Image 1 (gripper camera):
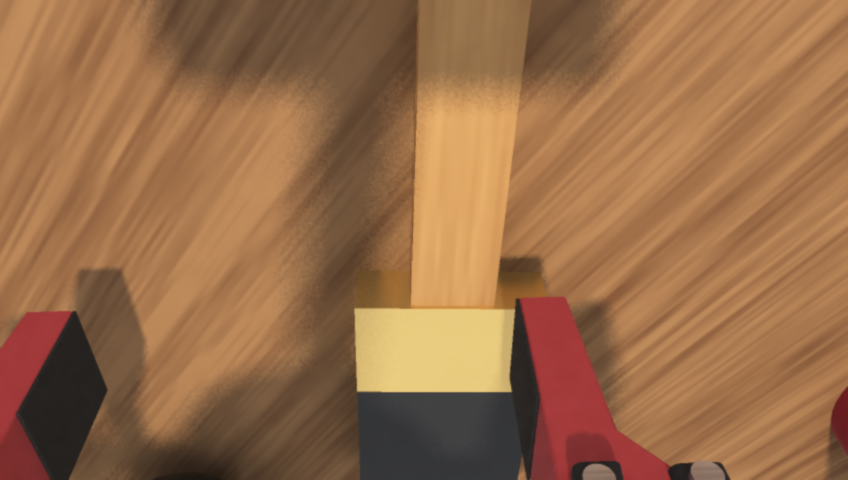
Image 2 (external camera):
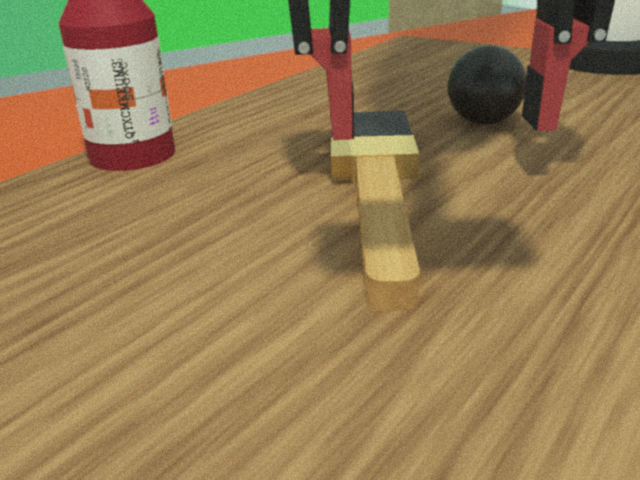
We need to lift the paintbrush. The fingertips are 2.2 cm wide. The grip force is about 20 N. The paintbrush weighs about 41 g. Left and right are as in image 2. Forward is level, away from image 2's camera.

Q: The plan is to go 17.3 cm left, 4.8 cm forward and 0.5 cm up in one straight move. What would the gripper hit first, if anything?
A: The bottle
